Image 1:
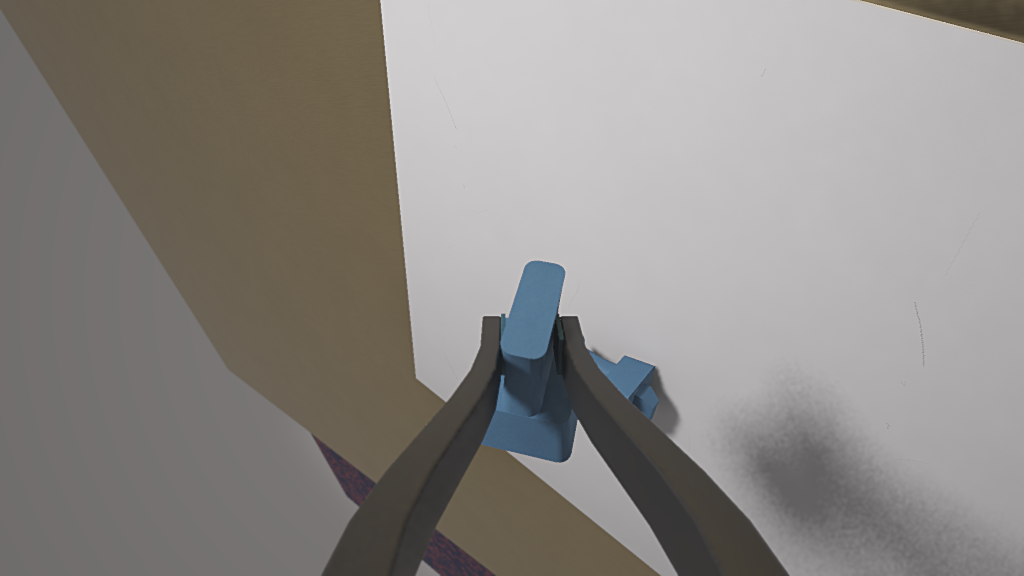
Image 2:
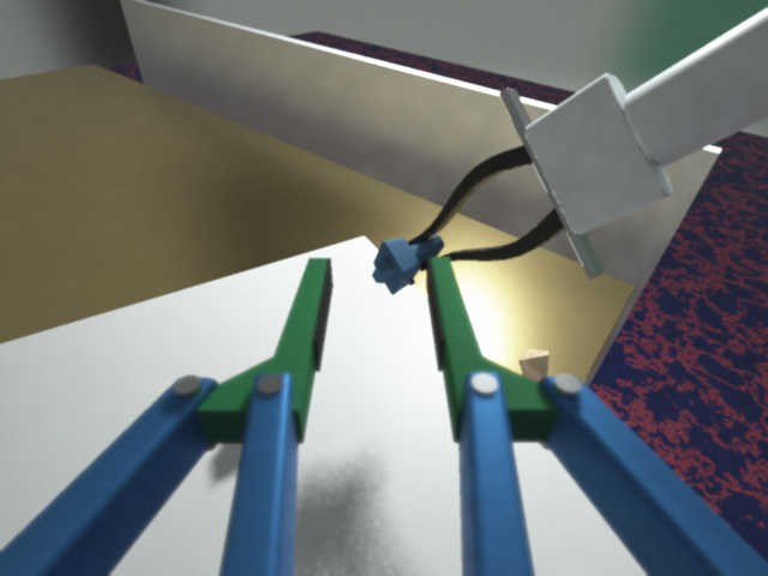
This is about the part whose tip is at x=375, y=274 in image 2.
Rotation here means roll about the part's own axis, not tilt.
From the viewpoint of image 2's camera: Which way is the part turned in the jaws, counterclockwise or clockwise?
counterclockwise
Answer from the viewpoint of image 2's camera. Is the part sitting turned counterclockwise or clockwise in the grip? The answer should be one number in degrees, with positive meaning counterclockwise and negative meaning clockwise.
+14
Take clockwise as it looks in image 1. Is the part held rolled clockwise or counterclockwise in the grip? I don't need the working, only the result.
clockwise
